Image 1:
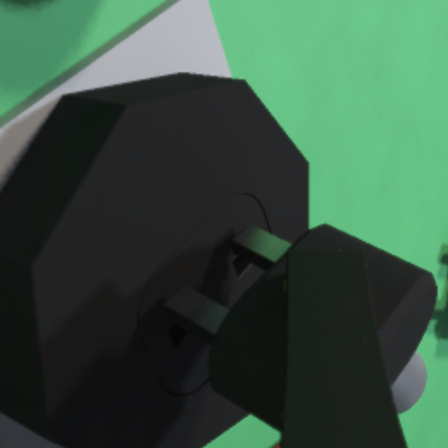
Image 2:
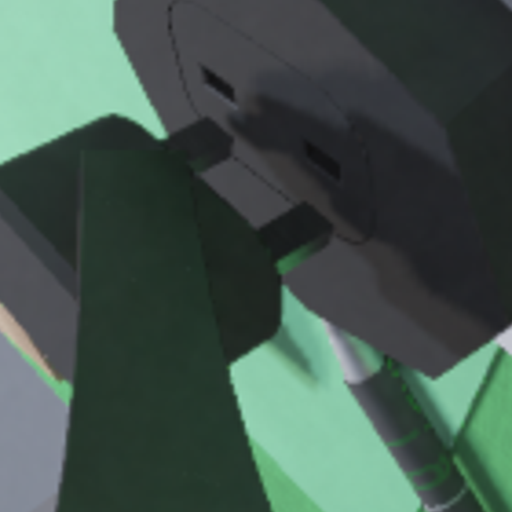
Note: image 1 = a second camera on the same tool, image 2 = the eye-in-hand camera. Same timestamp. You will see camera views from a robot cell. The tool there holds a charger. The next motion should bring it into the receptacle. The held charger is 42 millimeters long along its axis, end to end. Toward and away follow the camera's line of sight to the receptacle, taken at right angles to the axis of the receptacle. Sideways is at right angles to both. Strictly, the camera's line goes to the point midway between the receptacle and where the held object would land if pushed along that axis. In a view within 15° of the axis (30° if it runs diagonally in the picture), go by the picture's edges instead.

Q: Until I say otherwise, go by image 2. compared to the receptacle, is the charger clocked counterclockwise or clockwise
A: clockwise

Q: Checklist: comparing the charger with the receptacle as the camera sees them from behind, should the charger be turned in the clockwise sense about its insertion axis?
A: No

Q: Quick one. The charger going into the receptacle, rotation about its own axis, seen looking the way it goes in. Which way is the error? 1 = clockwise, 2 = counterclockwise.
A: 1

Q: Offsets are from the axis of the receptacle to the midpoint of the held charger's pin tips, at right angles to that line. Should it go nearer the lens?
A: Yes

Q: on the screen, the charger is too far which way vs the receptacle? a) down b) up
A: a

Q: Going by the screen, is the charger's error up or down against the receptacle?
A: The error is down on the screen.

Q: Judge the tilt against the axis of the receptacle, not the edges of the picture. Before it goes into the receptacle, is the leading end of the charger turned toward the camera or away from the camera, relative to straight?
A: away

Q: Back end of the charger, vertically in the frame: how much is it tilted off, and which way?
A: 8°, up

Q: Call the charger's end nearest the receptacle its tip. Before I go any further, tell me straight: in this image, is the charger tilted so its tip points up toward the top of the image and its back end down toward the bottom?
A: No

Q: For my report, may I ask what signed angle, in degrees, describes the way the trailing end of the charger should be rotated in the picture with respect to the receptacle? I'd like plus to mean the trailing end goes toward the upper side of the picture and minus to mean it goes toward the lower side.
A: -8°
